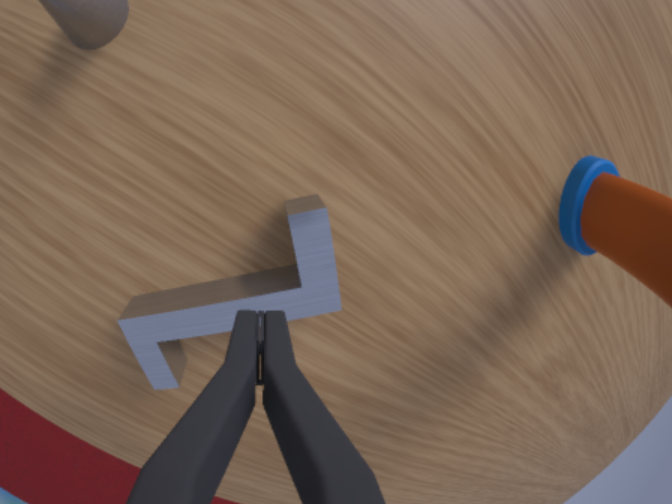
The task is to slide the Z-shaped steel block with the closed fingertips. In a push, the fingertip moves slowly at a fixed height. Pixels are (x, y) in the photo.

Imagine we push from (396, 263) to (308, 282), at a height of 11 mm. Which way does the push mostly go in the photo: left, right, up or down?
left

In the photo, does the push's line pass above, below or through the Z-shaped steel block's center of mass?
Through it

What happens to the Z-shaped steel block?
It slides along with almost no turn.
